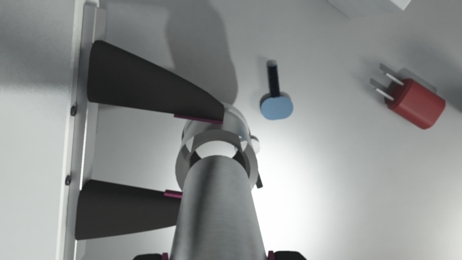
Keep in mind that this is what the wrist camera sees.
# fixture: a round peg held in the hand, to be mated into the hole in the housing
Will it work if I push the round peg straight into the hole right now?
Yes. It's lined up and straight, so push it straight in.
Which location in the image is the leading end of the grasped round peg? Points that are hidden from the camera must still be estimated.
(217,184)
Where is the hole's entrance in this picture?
(216,170)
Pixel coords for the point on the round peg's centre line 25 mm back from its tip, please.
(217,207)
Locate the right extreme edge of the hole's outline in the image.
(246,169)
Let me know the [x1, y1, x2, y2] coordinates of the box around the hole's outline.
[187, 141, 246, 198]
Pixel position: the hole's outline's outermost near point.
(216,141)
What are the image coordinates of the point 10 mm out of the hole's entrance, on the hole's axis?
(217,177)
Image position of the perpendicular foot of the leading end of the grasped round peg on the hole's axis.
(217,184)
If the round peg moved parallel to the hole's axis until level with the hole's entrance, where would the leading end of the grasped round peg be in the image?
(216,170)
